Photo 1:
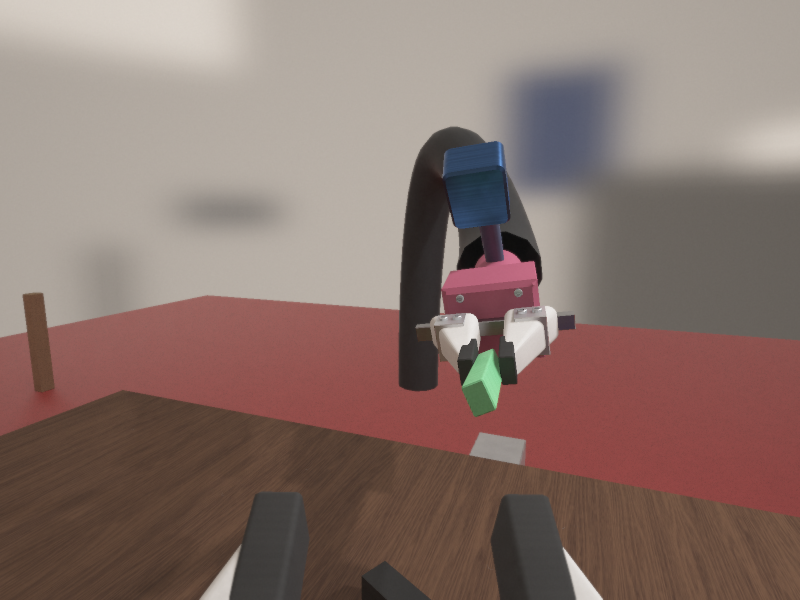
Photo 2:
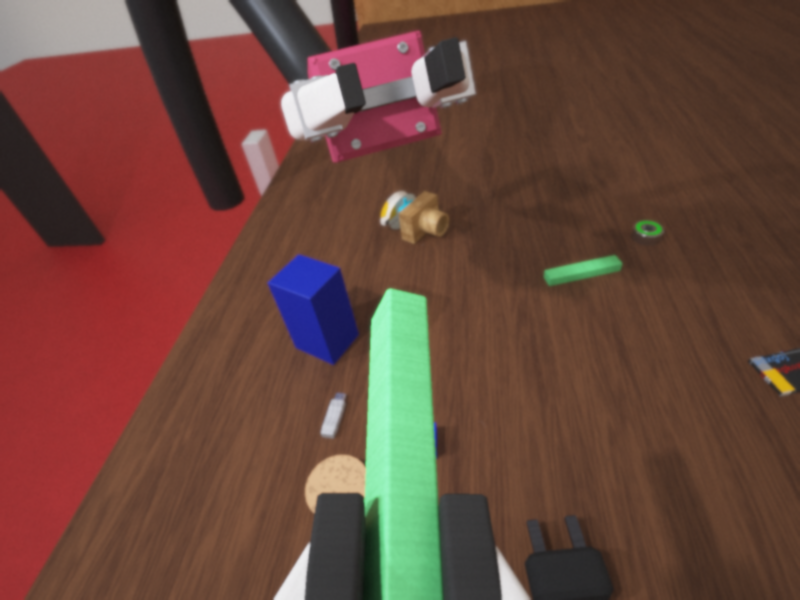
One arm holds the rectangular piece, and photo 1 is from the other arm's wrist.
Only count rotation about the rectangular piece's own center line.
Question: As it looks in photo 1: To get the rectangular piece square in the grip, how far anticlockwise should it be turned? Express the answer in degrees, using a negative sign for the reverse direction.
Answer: -18
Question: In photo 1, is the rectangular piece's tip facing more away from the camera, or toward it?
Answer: Toward
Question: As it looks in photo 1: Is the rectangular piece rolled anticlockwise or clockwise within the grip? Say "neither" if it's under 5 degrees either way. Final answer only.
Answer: Anticlockwise
